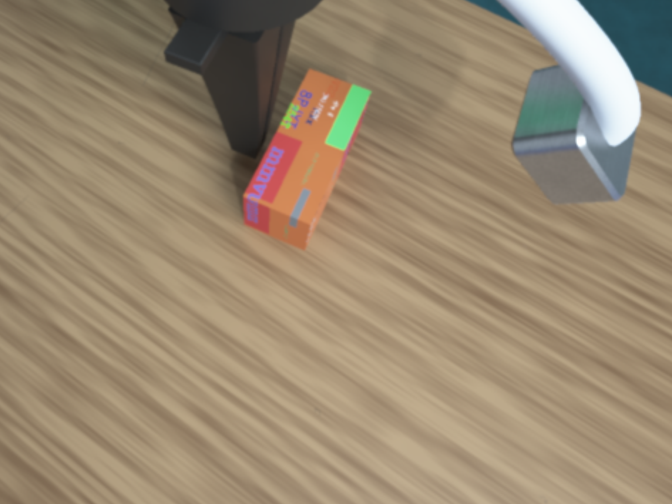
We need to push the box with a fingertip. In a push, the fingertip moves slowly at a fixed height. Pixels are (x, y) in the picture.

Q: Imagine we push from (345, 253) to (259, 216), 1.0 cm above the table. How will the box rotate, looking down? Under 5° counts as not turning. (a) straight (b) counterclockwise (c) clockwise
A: c
